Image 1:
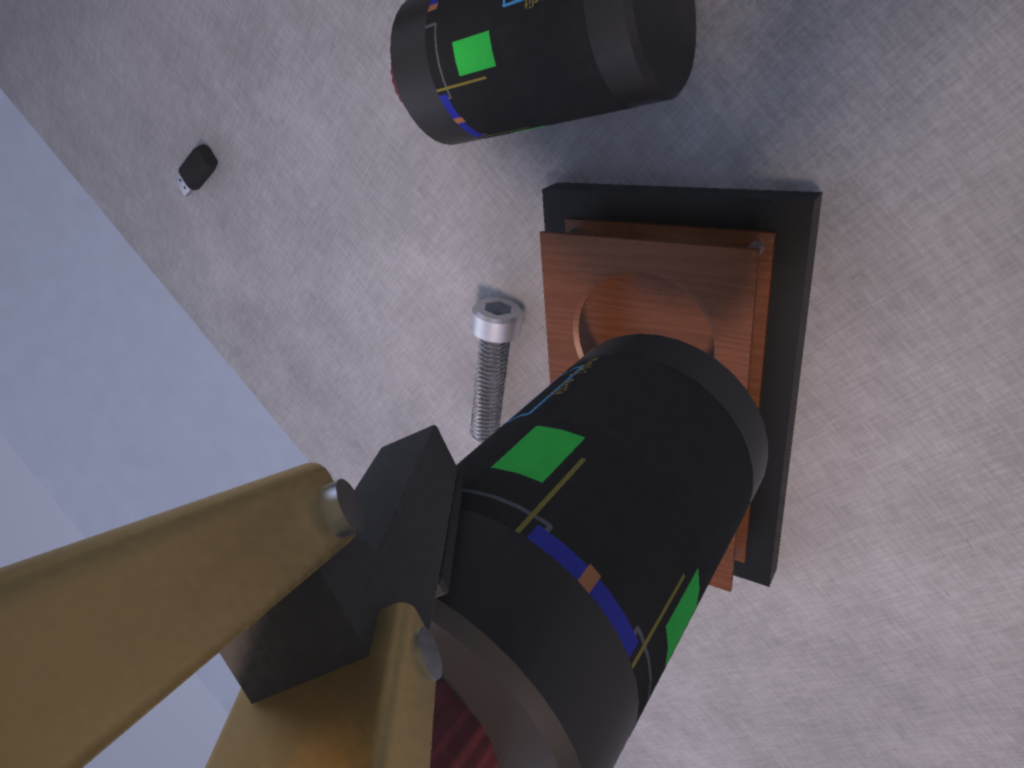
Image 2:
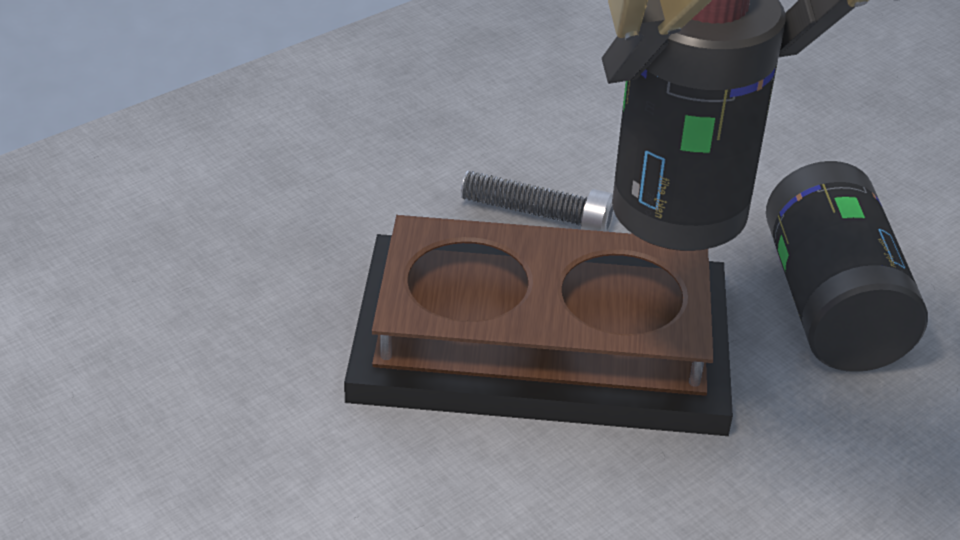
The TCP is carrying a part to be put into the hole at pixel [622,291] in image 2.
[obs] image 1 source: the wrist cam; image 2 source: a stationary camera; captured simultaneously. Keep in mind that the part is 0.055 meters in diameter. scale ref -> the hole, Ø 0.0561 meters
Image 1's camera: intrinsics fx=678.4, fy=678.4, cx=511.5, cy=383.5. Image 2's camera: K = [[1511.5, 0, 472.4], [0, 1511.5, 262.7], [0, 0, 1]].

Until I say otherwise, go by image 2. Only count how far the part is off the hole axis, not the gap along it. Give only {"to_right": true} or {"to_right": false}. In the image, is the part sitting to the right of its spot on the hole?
{"to_right": true}

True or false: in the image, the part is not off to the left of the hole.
True

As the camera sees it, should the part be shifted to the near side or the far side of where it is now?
the far side

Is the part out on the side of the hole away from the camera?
No

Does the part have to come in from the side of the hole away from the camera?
No
